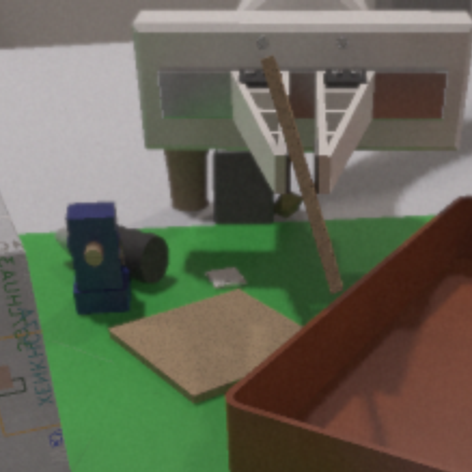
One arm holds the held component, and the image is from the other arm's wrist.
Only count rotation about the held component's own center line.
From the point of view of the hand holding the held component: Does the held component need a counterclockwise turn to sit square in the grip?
Yes
